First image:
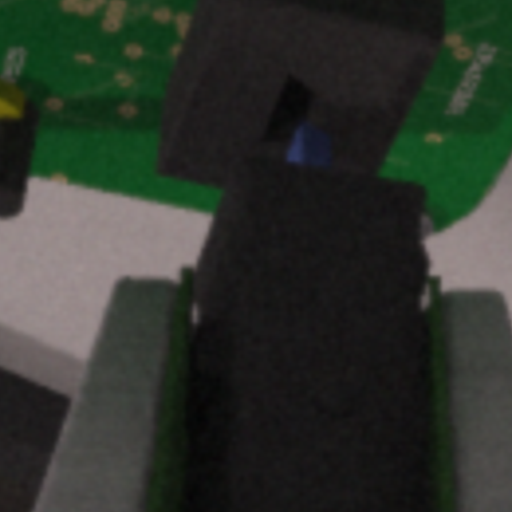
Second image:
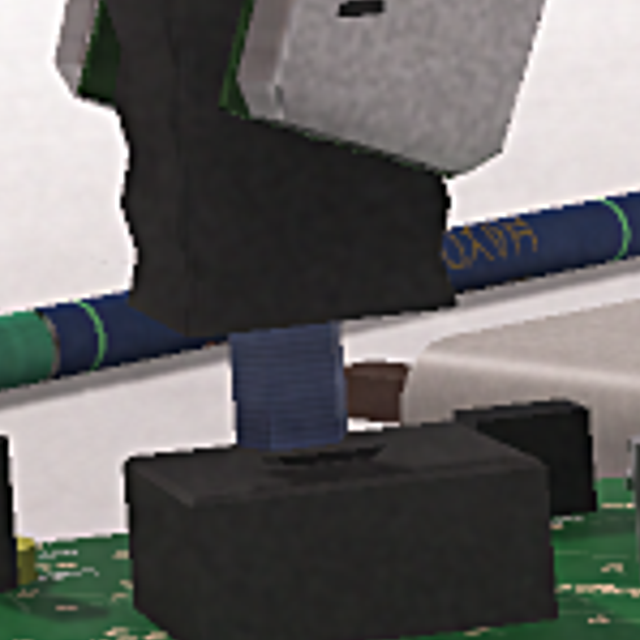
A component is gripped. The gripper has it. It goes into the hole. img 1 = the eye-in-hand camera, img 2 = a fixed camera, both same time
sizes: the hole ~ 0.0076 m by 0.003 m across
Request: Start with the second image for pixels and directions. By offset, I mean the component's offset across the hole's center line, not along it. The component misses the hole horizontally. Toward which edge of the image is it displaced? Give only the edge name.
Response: left
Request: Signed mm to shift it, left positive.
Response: -2 mm
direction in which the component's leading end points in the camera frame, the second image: [0.07, 1.00, 0.05]
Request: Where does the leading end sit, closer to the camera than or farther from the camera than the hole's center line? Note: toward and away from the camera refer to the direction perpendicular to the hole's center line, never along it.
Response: closer
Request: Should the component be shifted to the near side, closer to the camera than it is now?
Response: No
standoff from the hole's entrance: 1 mm
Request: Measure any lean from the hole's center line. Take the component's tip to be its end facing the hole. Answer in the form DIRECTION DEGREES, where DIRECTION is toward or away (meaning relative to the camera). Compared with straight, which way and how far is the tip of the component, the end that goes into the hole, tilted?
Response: away 2
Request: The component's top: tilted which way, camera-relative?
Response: Toward the camera.
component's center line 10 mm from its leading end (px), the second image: [286, 262]
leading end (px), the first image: [306, 150]
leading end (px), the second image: [299, 443]
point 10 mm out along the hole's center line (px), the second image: [314, 276]
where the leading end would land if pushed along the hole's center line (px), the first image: [307, 137]
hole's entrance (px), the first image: [294, 114]
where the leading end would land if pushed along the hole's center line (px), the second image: [300, 465]
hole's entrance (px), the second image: [328, 457]
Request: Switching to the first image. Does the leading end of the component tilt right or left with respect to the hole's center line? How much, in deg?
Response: 2° left
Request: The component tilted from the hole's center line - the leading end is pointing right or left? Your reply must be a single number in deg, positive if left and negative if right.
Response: 2
